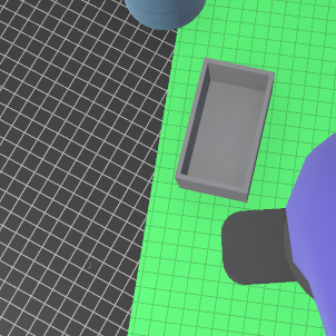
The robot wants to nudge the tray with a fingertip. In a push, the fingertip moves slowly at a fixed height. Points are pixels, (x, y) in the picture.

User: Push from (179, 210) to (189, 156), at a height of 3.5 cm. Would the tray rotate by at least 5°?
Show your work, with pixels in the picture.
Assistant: In the picture, it goes mostly up.
The center of mass is at (226, 132). Projected to the push's height, it's at (225, 128).
The push's line passes left of the center of mass.
Pushing up, left of the center of mass, turns it clockwise.
Answer: Yes.
